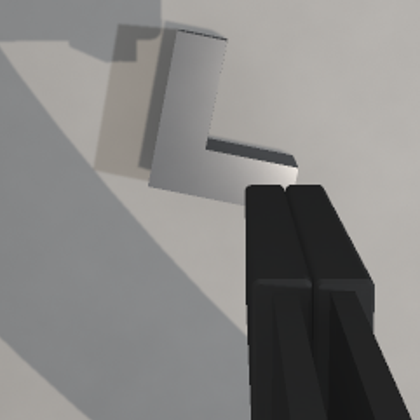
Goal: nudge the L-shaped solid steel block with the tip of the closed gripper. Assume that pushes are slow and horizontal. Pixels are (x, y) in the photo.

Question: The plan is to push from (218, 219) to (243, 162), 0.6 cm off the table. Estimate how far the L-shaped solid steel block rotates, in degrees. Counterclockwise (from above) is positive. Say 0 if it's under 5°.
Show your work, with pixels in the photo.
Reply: In the photo, it goes mostly up.
The center of mass is at (210, 135).
The push's line passes right of the center of mass.
Pushing up, right of the center of mass, turns it counterclockwise.
Answer: 23
